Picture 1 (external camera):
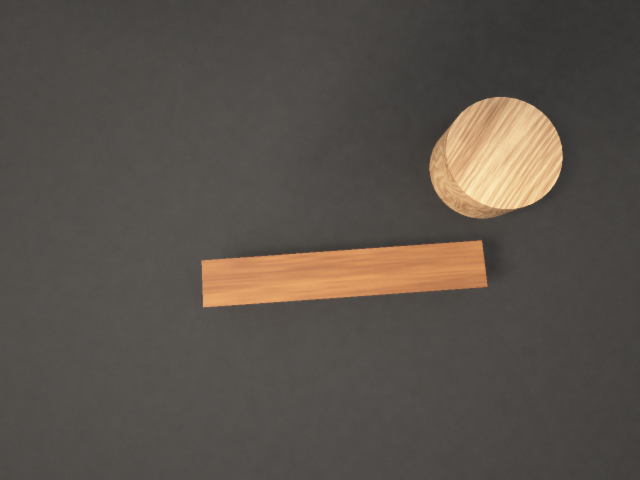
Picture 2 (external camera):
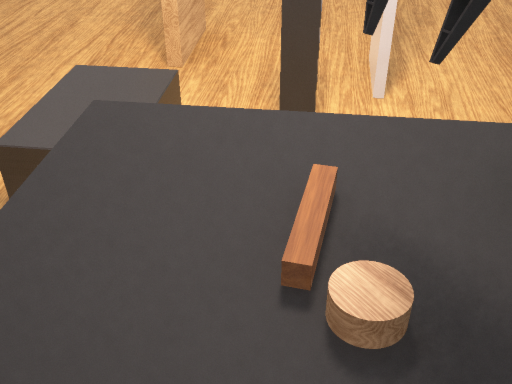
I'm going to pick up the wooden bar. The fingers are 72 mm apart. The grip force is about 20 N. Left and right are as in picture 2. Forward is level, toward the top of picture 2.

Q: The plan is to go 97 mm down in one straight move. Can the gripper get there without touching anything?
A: Yes
